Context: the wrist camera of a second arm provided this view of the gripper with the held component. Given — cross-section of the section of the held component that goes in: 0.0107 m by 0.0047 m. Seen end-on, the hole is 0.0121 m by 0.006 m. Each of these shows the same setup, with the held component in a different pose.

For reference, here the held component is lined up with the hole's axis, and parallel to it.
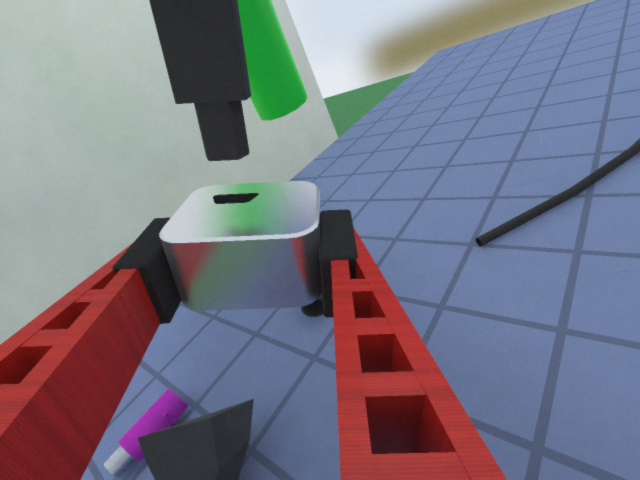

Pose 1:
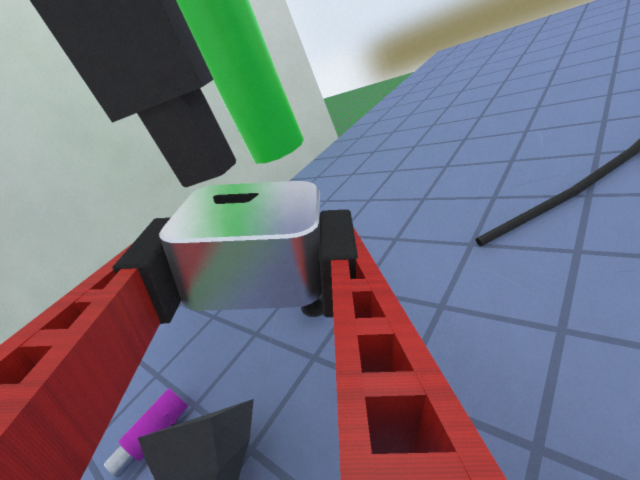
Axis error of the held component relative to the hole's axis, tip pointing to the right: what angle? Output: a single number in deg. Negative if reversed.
16
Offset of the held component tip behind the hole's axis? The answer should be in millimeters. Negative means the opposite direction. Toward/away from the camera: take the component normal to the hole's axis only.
-23.9
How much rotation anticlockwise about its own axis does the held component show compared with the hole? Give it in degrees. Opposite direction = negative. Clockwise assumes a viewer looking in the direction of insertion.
0
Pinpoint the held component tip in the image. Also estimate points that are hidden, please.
[206, 176]
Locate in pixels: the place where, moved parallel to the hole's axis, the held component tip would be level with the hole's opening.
[223, 248]
